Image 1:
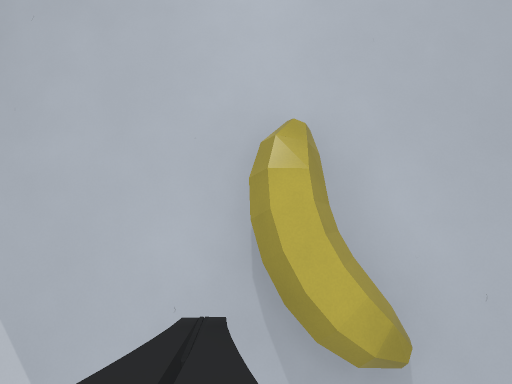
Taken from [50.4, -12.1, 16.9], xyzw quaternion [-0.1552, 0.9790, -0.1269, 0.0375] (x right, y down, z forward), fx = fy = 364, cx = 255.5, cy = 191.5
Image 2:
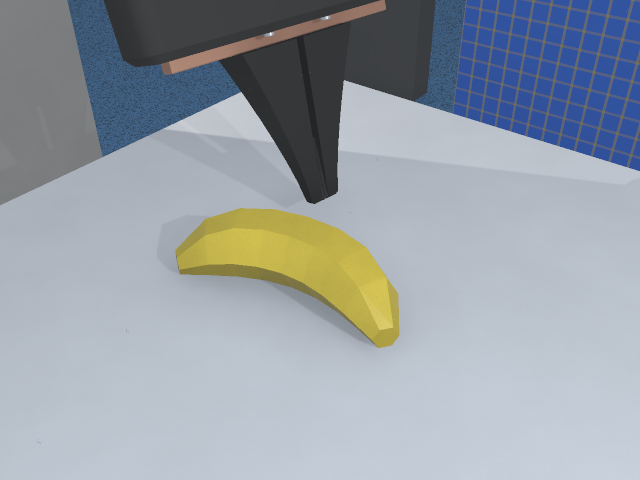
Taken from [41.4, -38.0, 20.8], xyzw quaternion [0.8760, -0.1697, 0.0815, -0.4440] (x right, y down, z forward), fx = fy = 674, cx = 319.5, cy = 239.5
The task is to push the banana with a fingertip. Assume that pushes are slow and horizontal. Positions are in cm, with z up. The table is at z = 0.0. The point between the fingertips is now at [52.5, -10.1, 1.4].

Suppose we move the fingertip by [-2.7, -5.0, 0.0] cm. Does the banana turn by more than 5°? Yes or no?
Yes

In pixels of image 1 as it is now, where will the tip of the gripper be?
[304, 225]

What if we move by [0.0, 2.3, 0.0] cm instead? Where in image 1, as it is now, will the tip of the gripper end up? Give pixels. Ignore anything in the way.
[184, 381]
